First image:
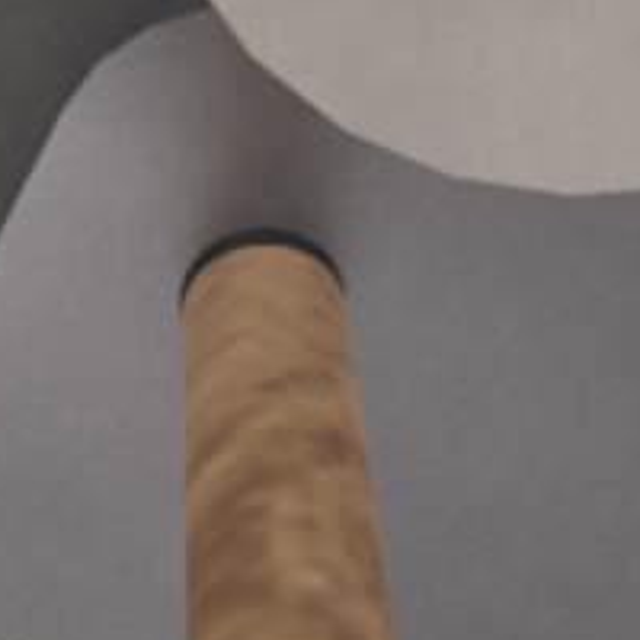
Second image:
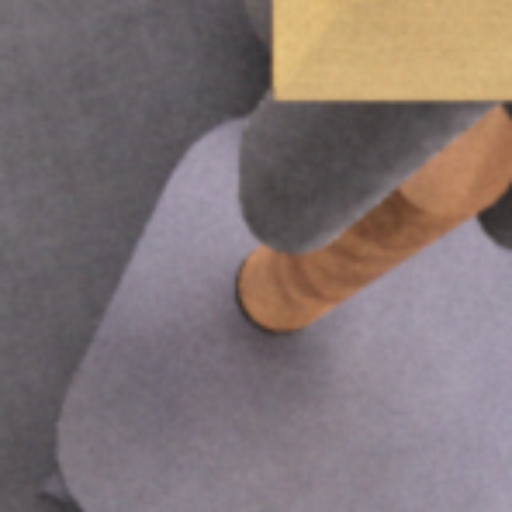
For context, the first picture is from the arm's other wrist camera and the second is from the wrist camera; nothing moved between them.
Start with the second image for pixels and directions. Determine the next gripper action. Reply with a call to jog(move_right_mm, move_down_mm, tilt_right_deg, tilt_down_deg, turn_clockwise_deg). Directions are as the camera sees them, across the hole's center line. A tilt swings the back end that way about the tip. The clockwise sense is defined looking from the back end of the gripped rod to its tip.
jog(0.0, 0.0, 0, 0, 0)
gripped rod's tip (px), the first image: [264, 317]
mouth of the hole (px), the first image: [262, 300]
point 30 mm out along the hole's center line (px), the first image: [280, 520]
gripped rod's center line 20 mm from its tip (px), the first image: [275, 460]
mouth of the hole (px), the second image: [280, 288]
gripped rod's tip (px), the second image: [284, 285]
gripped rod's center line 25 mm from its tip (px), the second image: [330, 248]
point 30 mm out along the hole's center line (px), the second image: [335, 244]
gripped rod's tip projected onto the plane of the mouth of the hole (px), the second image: [280, 288]
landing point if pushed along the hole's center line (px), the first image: [262, 300]
